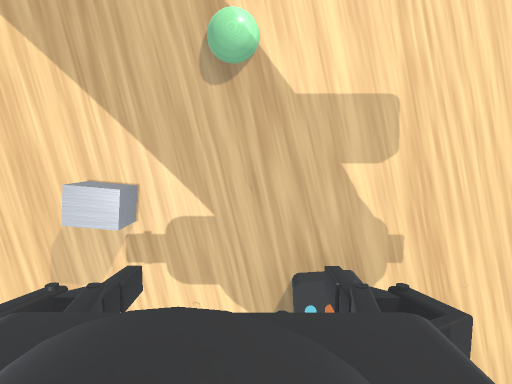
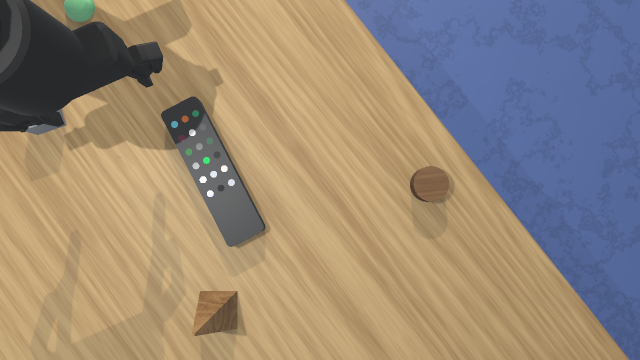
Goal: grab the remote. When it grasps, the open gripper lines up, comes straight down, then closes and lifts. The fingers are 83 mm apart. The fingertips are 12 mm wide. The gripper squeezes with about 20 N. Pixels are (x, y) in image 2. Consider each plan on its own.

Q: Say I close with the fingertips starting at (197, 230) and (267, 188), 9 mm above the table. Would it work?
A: Yes

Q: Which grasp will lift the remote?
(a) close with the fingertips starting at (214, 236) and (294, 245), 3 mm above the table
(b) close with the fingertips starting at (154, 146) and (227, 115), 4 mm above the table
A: (b)

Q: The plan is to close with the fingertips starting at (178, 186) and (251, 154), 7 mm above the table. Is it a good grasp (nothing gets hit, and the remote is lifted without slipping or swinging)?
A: Yes.

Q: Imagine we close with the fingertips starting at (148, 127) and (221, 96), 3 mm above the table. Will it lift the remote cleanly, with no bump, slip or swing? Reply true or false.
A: true

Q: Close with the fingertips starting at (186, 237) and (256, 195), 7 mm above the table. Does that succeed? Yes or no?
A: Yes

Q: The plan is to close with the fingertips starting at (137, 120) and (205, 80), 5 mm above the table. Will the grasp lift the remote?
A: No.
